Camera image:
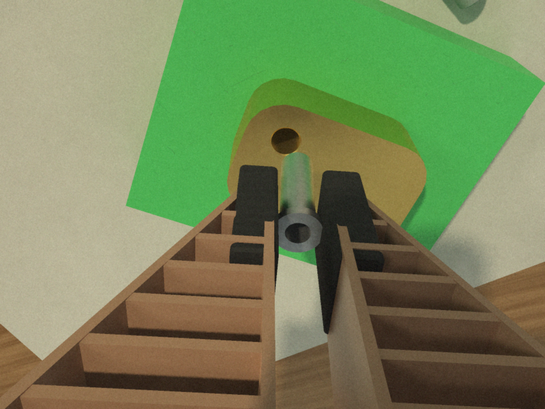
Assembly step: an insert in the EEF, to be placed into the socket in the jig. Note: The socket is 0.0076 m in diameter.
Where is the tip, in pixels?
(296, 165)
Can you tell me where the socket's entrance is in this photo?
(285, 141)
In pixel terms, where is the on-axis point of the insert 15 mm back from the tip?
(297, 204)
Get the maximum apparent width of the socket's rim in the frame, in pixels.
29
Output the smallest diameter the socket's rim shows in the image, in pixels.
26
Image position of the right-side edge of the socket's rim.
(300, 140)
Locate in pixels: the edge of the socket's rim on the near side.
(284, 128)
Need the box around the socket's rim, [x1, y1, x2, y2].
[271, 128, 300, 154]
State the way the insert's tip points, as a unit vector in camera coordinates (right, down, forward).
[0.03, -0.59, 0.81]
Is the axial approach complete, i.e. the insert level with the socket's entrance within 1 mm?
No
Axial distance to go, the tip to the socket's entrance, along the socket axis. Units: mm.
17.9 mm
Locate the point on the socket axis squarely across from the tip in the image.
(287, 174)
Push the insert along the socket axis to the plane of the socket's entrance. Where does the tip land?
(294, 133)
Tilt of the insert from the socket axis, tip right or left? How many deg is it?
2° right
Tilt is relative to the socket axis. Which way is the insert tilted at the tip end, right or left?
Right
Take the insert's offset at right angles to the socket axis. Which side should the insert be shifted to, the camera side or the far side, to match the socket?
The far side, 2.2 mm.
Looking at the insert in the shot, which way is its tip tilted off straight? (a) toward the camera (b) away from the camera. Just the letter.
a
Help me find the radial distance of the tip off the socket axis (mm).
3.3
